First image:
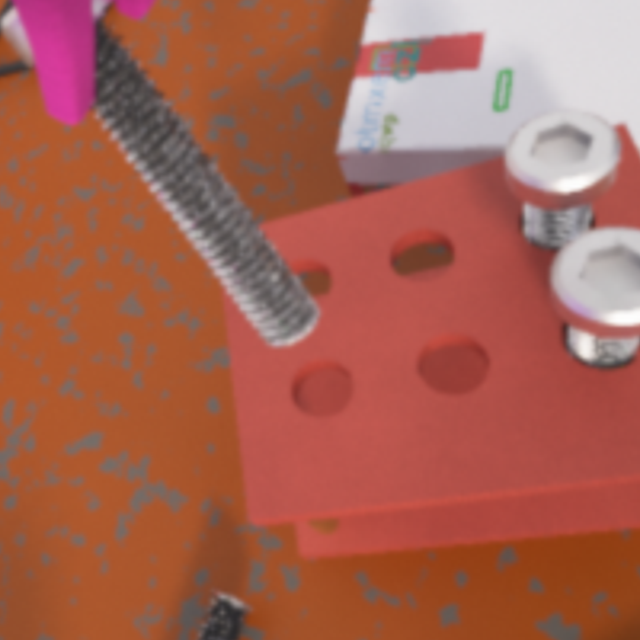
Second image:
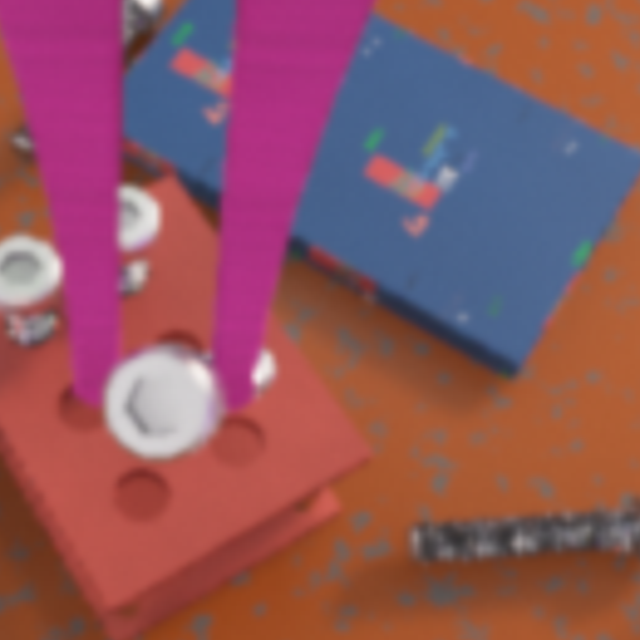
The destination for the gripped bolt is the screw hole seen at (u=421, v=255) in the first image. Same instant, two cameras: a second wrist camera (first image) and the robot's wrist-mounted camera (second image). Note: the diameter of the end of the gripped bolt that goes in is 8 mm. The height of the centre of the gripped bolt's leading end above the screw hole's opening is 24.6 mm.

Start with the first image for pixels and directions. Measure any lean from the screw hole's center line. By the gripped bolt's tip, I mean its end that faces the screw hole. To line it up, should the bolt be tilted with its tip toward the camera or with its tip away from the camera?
Tilt it 31° with its tip away from the camera.
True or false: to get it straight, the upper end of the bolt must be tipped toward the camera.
True
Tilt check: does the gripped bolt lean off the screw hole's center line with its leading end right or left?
right
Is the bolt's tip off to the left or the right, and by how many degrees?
The right, 11°
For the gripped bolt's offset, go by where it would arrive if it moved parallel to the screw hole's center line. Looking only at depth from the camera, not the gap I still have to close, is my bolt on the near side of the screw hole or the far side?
It's on the near side.
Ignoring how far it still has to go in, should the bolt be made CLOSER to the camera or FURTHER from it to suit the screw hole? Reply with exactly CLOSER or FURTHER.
FURTHER
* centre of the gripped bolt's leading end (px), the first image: [293, 326]
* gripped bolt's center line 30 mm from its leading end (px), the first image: [153, 138]
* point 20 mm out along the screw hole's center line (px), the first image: [405, 184]
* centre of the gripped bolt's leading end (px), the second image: [247, 370]
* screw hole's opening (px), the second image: [84, 406]
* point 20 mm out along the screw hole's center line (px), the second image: [78, 356]
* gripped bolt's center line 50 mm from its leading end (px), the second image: [156, 405]
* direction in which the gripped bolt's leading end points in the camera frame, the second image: [0.28, -0.14, 0.95]
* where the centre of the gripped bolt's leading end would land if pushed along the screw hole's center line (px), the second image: [235, 430]
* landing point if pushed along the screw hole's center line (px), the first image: [333, 391]
